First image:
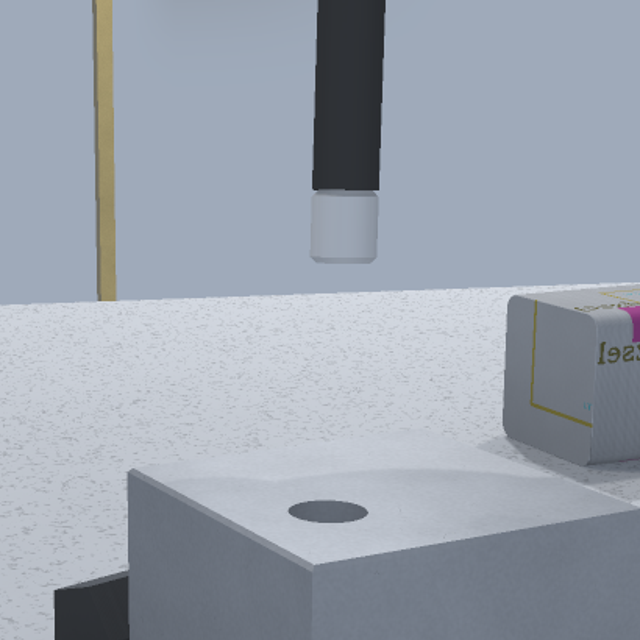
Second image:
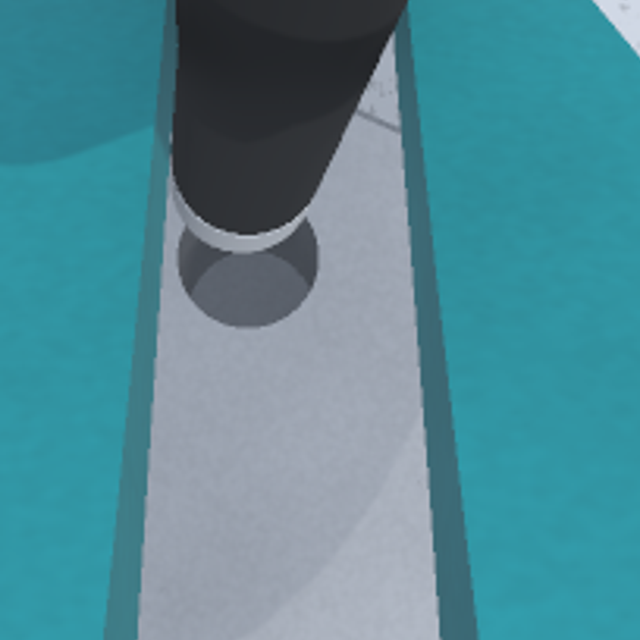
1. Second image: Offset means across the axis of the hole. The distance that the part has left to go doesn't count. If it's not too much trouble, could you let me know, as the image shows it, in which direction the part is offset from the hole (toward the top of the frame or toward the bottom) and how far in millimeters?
Toward the bottom of the frame, 3.3 mm
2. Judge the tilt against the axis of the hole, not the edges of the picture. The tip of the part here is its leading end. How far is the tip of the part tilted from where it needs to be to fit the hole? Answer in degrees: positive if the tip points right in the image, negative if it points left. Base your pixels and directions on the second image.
-3°
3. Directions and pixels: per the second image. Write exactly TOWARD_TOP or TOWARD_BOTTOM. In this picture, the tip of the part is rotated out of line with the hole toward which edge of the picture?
TOWARD_TOP
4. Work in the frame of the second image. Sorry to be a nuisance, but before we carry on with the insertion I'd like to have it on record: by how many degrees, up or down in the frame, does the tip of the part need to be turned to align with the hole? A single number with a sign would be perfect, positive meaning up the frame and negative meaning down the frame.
-6°
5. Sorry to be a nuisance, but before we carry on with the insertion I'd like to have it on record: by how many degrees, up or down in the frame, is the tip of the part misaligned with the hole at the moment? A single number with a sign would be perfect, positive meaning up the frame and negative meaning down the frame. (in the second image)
+6°
